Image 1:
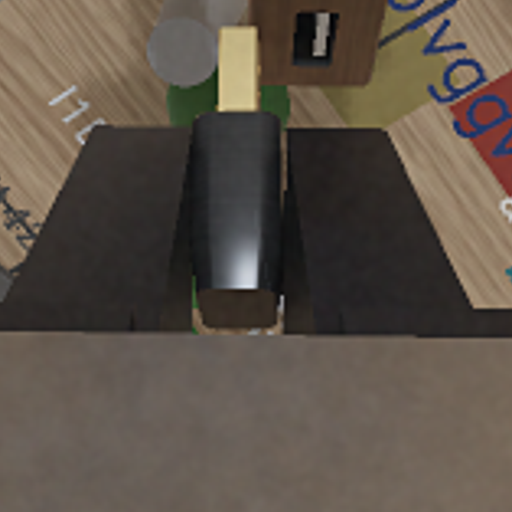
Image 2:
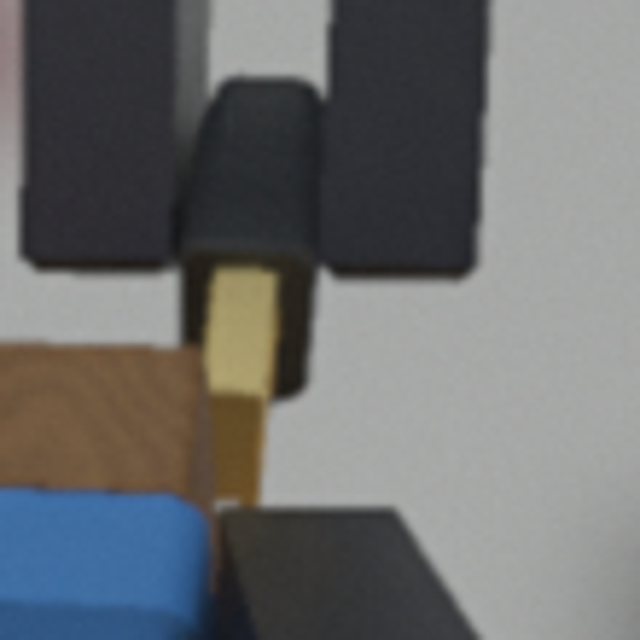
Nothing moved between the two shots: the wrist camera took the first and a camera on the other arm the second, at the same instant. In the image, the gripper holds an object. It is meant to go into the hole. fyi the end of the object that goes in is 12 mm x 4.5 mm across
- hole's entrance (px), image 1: x=314, y=40
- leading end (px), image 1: x=240, y=52
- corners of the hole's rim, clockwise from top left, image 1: x=296, y=11, x=339, y=12, x=331, y=66, x=291, y=66
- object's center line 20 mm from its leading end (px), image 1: x=238, y=204
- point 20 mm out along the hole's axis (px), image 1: x=317, y=191
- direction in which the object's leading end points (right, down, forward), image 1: [0.02, -0.90, 0.43]
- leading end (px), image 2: x=230, y=450
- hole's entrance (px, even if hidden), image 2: x=100, y=458
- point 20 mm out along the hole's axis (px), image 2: x=133, y=262
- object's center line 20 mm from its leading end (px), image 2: x=253, y=254
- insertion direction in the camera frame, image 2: [-0.14, 0.78, -0.61]
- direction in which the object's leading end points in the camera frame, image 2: [-0.14, 0.78, -0.61]
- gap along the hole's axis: 1.6 mm
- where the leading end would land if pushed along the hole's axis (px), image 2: x=228, y=467
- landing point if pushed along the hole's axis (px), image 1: x=240, y=41
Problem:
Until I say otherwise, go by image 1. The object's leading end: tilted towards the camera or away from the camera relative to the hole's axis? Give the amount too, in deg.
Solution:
0°
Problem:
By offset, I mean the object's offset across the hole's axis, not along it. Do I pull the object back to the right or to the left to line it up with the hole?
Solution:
right
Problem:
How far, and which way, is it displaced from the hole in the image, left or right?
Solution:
9.0 mm left
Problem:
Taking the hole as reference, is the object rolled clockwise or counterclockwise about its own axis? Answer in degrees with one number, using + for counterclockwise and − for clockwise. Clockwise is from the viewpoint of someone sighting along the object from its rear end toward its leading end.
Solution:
3
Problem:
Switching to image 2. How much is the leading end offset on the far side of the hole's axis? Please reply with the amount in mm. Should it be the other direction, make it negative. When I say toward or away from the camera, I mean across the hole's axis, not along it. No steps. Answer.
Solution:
-1.0
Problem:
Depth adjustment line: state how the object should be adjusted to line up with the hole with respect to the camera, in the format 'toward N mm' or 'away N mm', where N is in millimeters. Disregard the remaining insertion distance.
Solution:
away 1.0 mm
